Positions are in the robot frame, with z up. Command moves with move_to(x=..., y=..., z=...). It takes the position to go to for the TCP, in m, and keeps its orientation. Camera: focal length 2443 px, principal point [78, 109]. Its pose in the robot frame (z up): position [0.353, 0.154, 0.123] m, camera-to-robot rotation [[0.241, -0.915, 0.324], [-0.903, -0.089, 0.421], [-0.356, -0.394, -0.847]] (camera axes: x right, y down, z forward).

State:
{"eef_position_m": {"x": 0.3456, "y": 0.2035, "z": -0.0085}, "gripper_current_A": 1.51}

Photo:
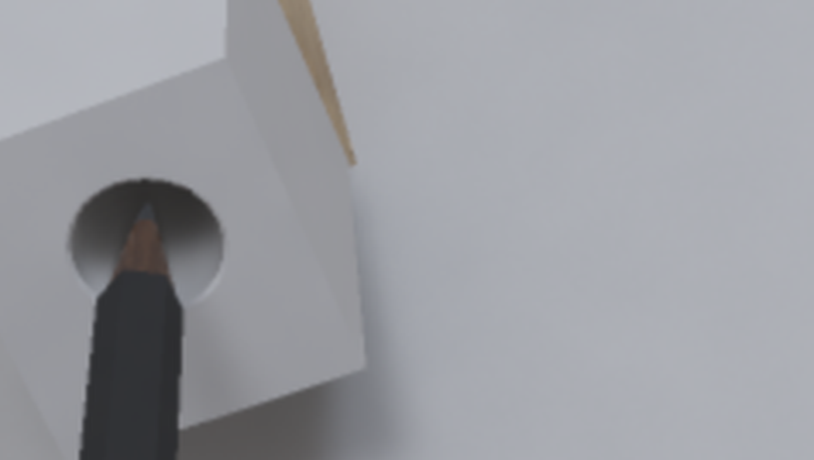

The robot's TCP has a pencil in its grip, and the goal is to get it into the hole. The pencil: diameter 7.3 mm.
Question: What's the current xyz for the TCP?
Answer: {"x": 0.3456, "y": 0.2035, "z": -0.0085}
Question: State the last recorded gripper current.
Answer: 1.51 A
